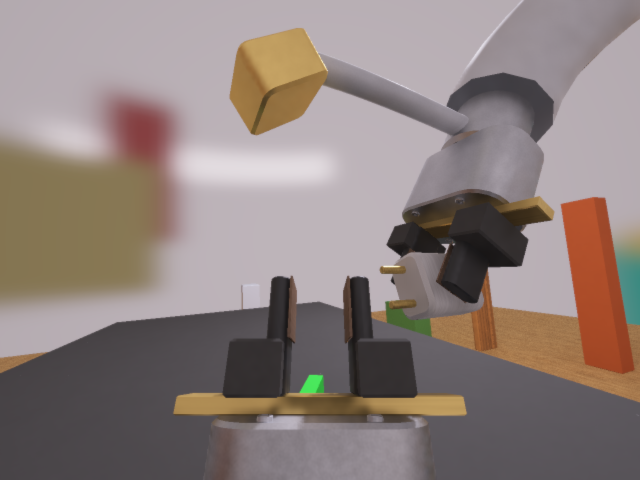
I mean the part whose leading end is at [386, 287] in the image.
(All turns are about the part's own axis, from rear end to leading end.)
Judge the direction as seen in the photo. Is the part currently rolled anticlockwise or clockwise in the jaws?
anticlockwise
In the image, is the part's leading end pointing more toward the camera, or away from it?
toward
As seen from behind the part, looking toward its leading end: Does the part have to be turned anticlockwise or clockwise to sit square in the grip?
anticlockwise
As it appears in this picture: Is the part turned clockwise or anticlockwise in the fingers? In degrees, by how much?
20° anticlockwise
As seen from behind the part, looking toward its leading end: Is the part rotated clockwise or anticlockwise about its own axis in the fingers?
clockwise
